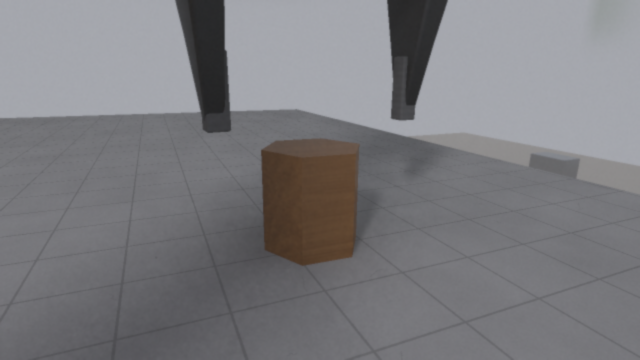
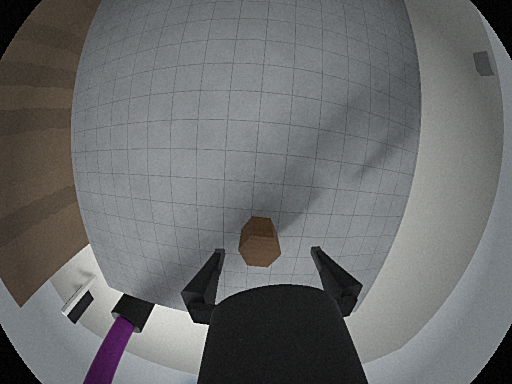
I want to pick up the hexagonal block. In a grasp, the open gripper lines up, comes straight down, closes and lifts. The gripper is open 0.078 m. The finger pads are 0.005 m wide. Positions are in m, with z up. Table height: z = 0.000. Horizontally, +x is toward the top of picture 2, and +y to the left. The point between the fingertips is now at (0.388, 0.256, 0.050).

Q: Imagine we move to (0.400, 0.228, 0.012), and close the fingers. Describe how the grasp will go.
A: A finger hits the hexagonal block on the way in.
